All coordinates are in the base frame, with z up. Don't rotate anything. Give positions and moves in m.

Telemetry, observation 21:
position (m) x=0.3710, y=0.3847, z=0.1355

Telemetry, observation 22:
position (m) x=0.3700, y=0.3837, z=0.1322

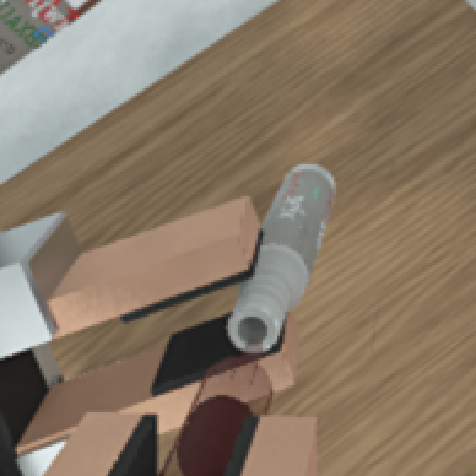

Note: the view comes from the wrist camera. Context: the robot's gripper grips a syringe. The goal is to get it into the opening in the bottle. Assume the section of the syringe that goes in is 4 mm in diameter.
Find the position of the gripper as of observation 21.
x=0.3710, y=0.3847, z=0.1355
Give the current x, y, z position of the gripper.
x=0.3700, y=0.3837, z=0.1322
